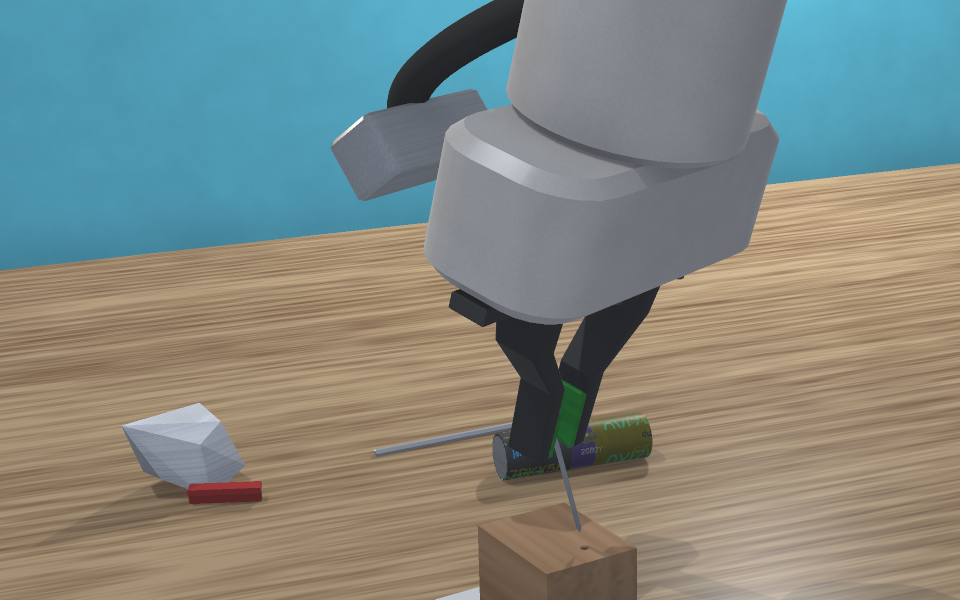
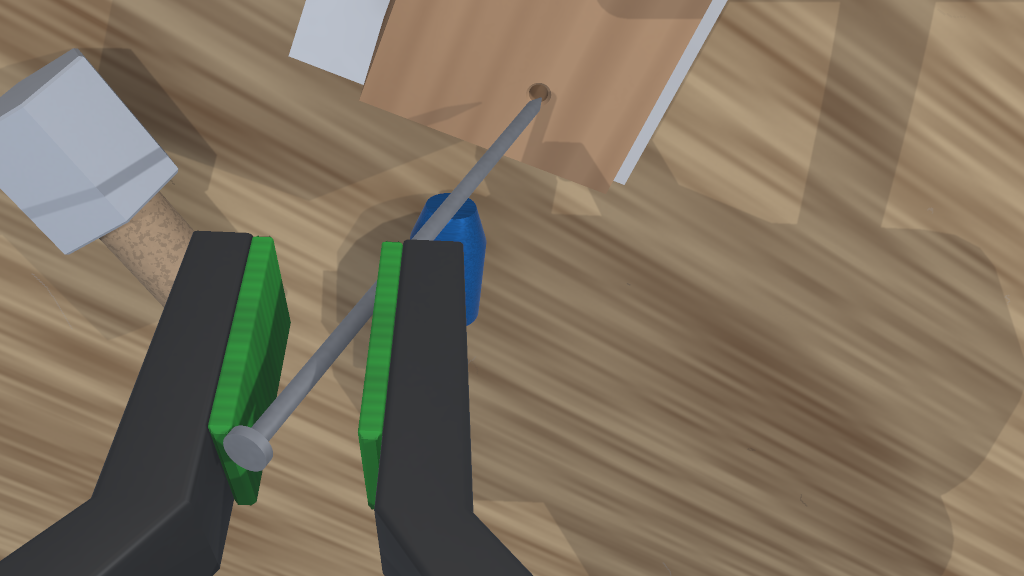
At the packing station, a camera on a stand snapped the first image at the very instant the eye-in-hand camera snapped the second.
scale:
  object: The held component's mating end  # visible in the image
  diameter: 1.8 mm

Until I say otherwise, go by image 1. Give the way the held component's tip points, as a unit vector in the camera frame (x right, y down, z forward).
[0.23, 0.80, 0.56]
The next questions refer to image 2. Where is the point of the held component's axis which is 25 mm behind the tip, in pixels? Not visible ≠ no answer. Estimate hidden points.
(463, 190)
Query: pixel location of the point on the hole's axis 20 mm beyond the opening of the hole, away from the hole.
(541, 164)
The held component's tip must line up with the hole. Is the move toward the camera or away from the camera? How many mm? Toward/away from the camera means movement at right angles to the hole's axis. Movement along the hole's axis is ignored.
2 mm away
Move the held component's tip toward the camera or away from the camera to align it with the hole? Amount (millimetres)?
2 mm away
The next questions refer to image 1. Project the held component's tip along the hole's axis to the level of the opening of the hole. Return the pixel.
(580, 546)
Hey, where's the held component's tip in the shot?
(580, 532)
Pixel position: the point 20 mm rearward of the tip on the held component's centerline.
(568, 490)
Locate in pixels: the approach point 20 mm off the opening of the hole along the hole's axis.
(584, 495)
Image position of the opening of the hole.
(584, 547)
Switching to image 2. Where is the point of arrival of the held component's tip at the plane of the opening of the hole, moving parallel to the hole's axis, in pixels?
(540, 81)
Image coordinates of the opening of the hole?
(538, 94)
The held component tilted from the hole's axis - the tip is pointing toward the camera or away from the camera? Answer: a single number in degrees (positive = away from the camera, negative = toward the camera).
0
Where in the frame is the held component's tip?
(540, 98)
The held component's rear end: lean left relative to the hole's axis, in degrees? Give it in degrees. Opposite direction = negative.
22
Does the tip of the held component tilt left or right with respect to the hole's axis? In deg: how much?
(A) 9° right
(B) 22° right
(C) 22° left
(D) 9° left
B
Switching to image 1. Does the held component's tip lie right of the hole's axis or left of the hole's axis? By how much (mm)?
2 mm left
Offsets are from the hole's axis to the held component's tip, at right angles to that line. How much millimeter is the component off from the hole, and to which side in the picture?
2 mm to the left
